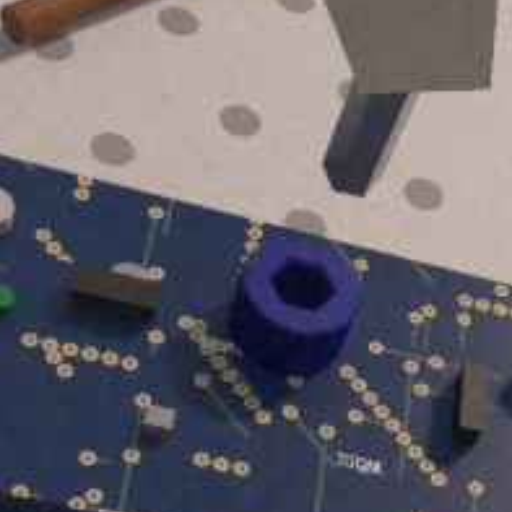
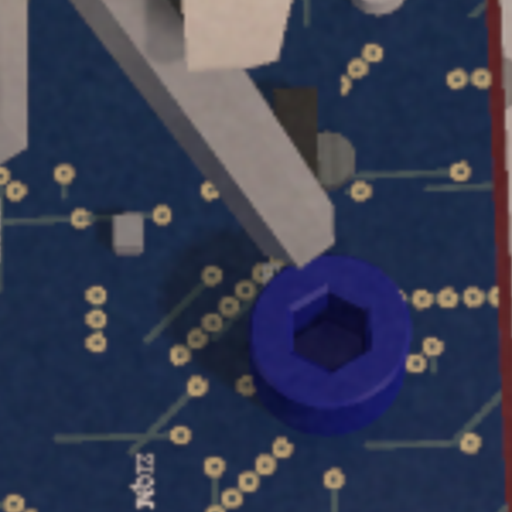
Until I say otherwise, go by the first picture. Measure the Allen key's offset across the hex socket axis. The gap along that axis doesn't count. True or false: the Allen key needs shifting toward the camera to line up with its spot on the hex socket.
False

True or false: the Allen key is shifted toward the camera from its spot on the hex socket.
True

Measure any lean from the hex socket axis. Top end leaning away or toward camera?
toward

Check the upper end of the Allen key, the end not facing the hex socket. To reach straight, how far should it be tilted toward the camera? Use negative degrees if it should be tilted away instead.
-16.6°

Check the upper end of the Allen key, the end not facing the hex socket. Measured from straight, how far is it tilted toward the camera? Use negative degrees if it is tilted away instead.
16.6°
